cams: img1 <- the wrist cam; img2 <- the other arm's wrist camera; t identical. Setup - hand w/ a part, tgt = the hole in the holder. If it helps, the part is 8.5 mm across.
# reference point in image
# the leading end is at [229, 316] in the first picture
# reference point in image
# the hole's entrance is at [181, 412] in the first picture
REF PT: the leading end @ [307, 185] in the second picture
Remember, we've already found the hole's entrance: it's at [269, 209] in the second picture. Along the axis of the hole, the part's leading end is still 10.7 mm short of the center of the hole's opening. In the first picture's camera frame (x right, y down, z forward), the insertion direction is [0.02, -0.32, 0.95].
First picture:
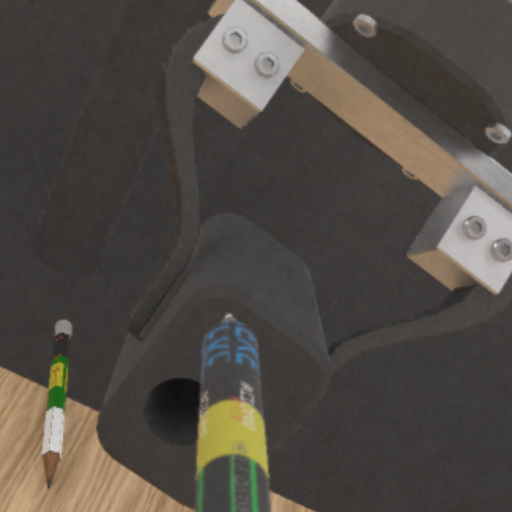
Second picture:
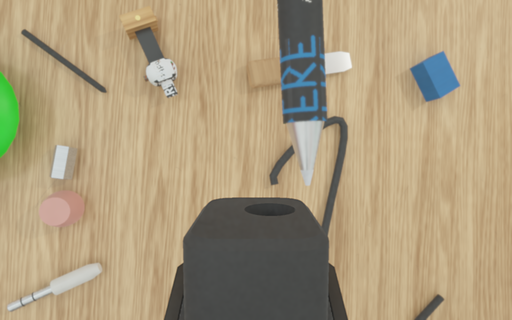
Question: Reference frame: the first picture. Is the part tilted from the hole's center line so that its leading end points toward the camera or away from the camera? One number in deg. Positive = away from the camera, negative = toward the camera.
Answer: -3

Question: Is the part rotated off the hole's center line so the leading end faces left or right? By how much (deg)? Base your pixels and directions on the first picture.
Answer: left, 2°

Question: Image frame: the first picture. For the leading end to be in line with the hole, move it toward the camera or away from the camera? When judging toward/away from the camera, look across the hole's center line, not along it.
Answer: away

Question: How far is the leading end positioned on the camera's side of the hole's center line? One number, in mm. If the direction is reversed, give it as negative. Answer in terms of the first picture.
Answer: 23.5

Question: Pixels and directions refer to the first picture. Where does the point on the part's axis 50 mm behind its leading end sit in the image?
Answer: [232, 476]

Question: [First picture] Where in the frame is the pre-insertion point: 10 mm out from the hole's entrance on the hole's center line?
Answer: [177, 436]

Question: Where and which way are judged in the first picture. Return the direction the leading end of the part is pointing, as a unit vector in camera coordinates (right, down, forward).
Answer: [0.00, -0.37, 0.93]

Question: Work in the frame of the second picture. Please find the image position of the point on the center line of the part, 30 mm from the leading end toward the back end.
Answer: [300, 27]

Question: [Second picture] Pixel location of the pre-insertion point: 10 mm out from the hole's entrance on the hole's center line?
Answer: [270, 172]

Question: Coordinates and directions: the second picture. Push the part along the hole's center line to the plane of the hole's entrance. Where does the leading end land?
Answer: [306, 238]

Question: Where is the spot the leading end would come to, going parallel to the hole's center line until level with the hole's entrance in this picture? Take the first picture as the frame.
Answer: [230, 297]
